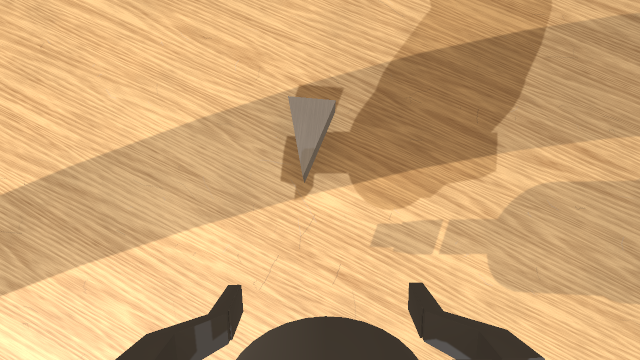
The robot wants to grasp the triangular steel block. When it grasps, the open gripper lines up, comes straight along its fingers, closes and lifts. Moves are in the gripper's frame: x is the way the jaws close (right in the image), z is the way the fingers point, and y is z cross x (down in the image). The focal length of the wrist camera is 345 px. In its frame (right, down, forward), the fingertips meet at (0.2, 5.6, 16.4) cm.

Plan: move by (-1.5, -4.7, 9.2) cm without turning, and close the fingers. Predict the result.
It's held firmly, and lifts cleanly.

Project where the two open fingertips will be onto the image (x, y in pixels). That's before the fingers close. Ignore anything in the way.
(246, 168) and (357, 166)
